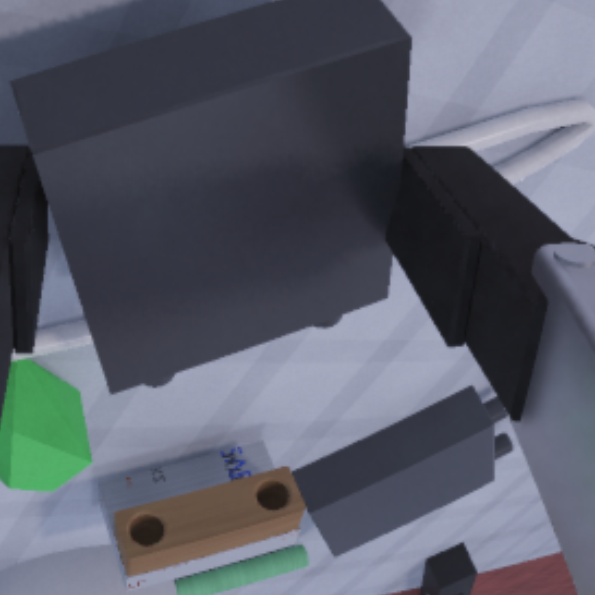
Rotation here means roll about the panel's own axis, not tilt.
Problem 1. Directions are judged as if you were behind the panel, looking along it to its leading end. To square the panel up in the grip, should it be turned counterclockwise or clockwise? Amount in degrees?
16° clockwise
